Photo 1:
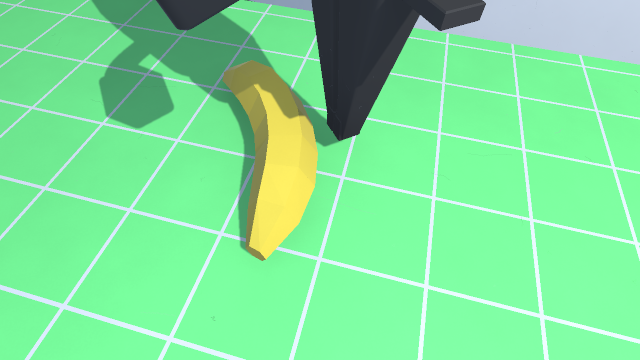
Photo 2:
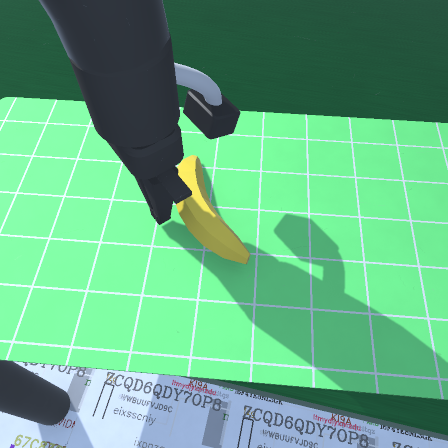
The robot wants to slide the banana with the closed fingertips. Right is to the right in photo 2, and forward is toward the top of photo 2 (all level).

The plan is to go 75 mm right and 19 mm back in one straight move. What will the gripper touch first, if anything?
The banana
